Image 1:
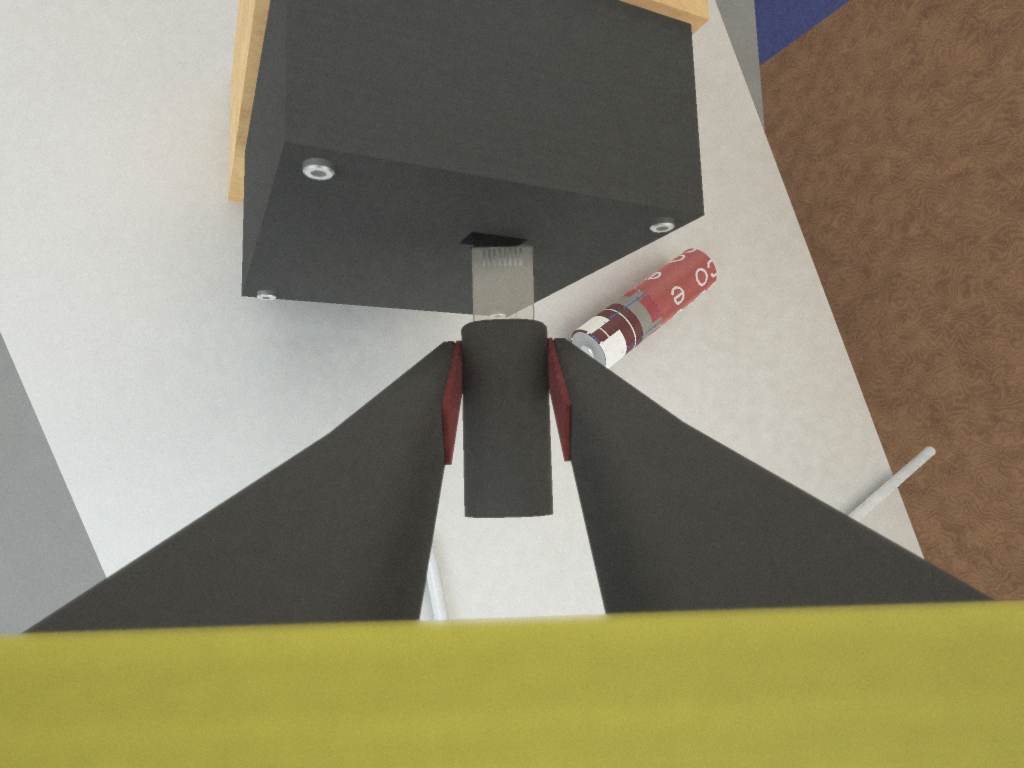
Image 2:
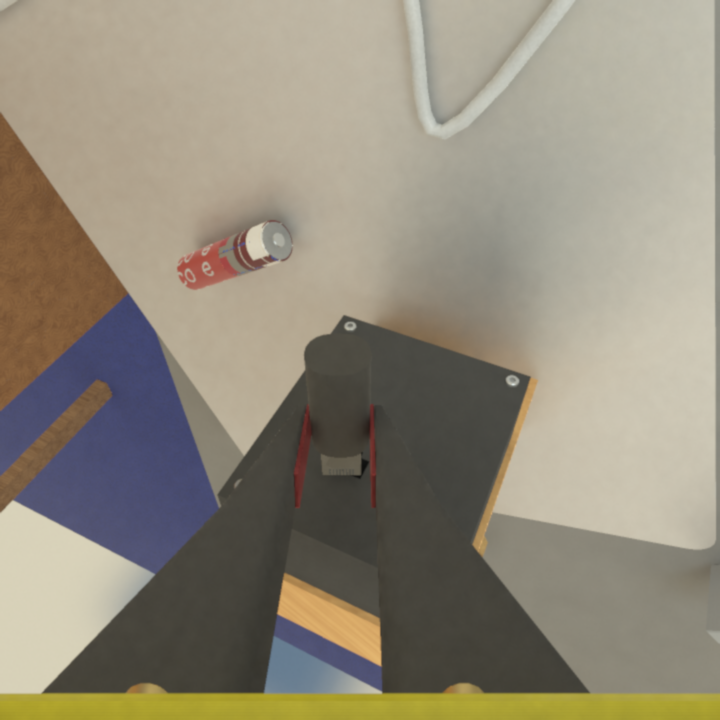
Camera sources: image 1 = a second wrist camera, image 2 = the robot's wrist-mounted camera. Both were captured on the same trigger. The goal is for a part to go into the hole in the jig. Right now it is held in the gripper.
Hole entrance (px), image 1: (493, 241)
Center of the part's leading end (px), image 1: (502, 251)
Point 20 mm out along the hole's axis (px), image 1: (496, 339)
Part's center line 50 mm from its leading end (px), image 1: (508, 509)
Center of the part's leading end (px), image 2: (341, 466)
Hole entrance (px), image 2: (347, 463)
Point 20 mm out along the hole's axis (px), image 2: (346, 426)
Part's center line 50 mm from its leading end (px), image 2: (337, 356)
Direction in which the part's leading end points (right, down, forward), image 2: [0.00, 0.68, 0.74]
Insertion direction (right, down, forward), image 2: [0.00, 0.67, 0.74]
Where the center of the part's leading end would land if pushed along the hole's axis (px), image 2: (342, 471)
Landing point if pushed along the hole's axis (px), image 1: (501, 236)

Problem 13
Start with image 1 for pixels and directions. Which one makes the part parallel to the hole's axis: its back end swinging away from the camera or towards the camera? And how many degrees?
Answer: 0 deg

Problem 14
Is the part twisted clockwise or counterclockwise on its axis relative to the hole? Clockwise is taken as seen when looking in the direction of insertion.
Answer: Counterclockwise

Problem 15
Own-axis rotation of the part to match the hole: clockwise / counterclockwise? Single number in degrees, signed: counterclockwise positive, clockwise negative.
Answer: -25

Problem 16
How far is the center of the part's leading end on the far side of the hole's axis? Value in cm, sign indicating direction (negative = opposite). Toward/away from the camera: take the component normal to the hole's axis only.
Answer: -0.3

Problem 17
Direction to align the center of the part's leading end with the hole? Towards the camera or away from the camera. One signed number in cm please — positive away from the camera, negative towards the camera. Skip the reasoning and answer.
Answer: 0.3

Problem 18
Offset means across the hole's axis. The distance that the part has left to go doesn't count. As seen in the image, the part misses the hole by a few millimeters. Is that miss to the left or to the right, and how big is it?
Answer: To the right, 2 mm
